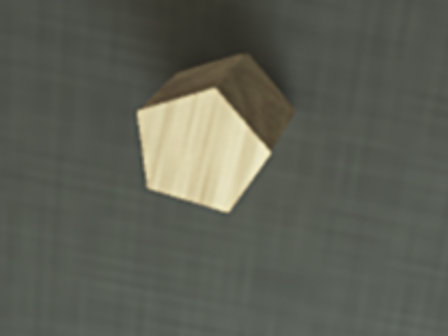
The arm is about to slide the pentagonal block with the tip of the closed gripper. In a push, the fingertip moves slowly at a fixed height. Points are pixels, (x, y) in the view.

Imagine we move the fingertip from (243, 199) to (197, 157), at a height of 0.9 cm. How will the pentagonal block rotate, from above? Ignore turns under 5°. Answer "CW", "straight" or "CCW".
CW
